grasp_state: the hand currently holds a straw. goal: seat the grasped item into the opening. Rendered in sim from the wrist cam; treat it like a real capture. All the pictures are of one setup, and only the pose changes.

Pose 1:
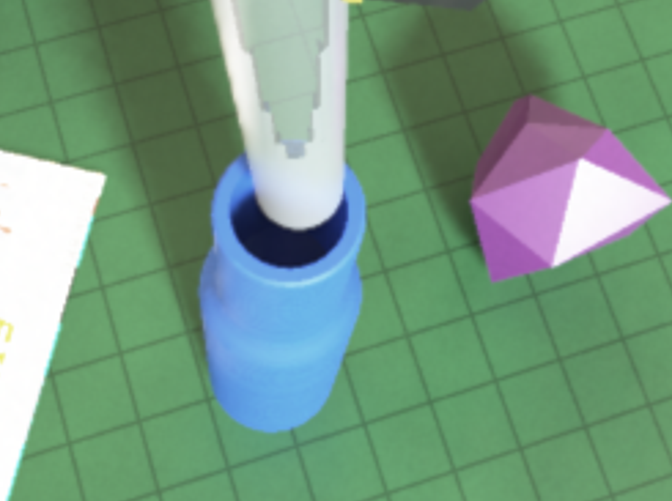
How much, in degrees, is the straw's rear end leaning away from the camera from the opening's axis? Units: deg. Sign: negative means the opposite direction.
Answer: -4
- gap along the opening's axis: 4 mm

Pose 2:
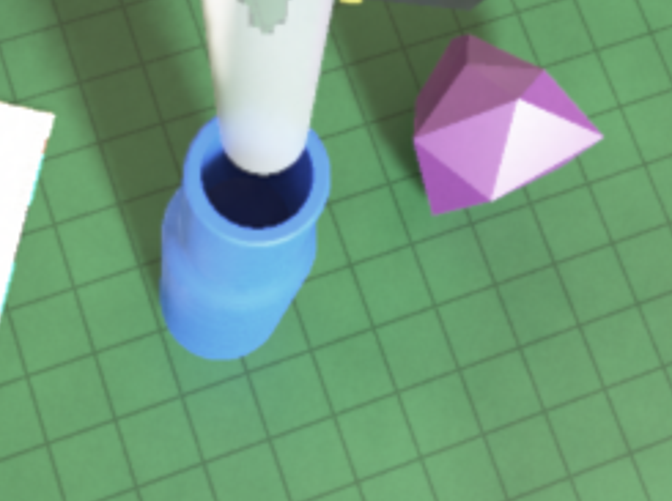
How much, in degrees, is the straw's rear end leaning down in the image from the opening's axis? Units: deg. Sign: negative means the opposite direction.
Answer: 5
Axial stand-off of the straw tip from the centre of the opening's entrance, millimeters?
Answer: Hard to tell when looking along the axis: probably 7 to 24 mm. A look from the side would help.
